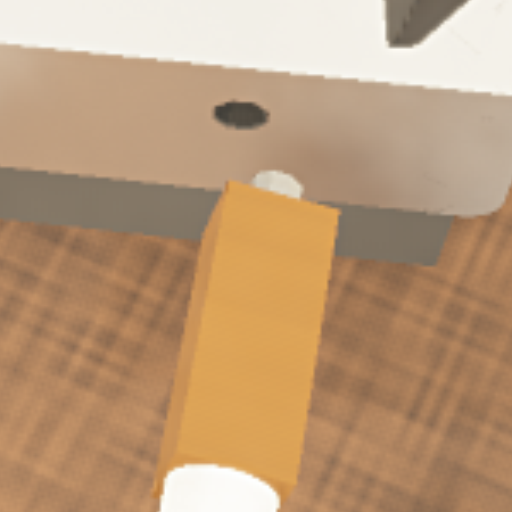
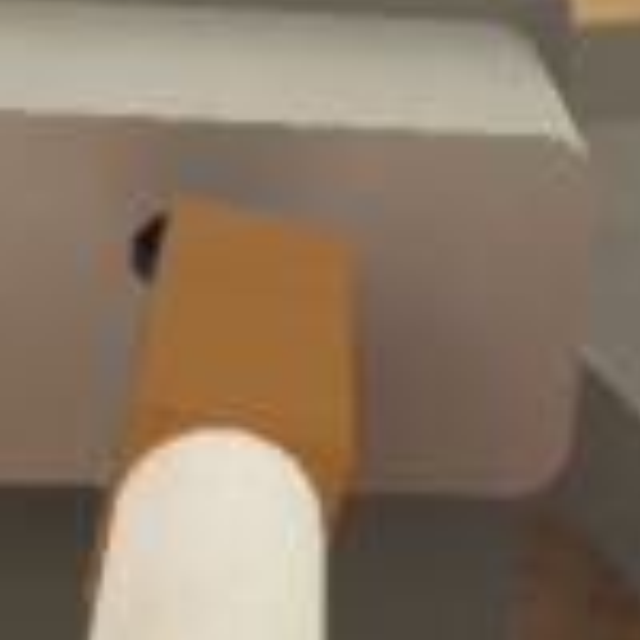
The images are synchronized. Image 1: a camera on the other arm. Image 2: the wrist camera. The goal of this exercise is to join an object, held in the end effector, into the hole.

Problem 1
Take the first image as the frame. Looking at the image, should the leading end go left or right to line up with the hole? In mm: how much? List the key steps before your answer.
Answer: Leading end at (276, 184), hole at (240, 115)
Gap along the axis ≈ 11.1 mm
Pushed straight in, it lands at (282, 102)
Its miss has a component of 40.8 px right
Scale that way ≈ 8.45 px/mm
Offset = 40.8 / 8.45 = 4.8 mm
=> 4.8 mm left

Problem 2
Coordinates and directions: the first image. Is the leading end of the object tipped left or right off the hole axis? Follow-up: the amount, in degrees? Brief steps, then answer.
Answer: Leading end at (276, 184)
30 mm back along its center line: (235, 413)
If it were straight, that would be at (259, 425)
The difference has a component of 24.6 px left
At about 9.31 px/mm, that's 24.6 / 9.31 = 2.6 mm
Its back end leans asin(2.6 / 30) = 5° that way, so its leading end points right
=> 5 degrees right

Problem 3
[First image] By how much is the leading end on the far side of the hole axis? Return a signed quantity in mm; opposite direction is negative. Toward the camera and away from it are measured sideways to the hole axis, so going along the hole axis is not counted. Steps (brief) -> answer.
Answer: The first image: leading end at (276, 184), hole at (240, 115)
The second image: leading end at (241, 269), hole at (172, 253)
Let g be the gap along the axis, d the offset away from the first image's camera, and s the offset to the right in the first image
s ≈ 4.8 mm
In the first image it looks 7.6 mm out along the axis: 0.86 g + 0.5 d - 0.01 s = 7.6
In the second image it looks 1.6 mm out along the axis: 0.42 g + 0.9 d + 0.07 s = 1.6
Solving: g = 11.1 mm, d = -3.8 mm
=> -3.8

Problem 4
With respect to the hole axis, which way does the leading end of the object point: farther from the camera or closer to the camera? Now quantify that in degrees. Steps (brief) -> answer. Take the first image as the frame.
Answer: If it were straight, the object would be seen about 62° from end-on
It's seen about 57° from end-on
Its back end leans 62 - 57 = 5° closer to the camera, so its leading end points farther from the camera
=> 5 degrees farther
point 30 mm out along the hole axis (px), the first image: (221, 343)
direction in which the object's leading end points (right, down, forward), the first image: [0.23, -0.80, 0.55]
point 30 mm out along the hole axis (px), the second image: (181, 456)
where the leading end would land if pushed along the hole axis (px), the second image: (235, 206)

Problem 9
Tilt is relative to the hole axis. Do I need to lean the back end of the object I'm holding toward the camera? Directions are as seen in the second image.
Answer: No.

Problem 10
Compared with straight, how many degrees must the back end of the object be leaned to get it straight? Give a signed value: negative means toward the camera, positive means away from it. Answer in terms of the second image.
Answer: +5°
